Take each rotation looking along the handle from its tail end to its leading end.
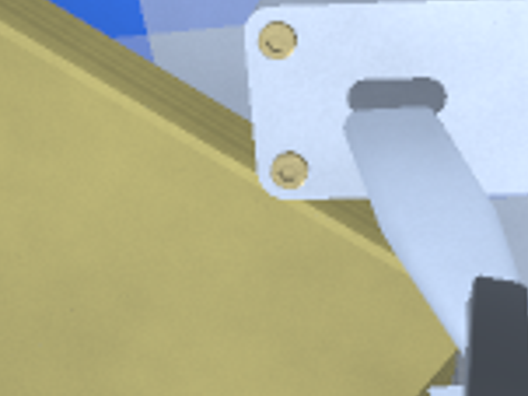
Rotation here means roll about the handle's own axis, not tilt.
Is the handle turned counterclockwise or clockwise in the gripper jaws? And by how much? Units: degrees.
Counterclockwise, 9°

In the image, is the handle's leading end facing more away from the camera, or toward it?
Away
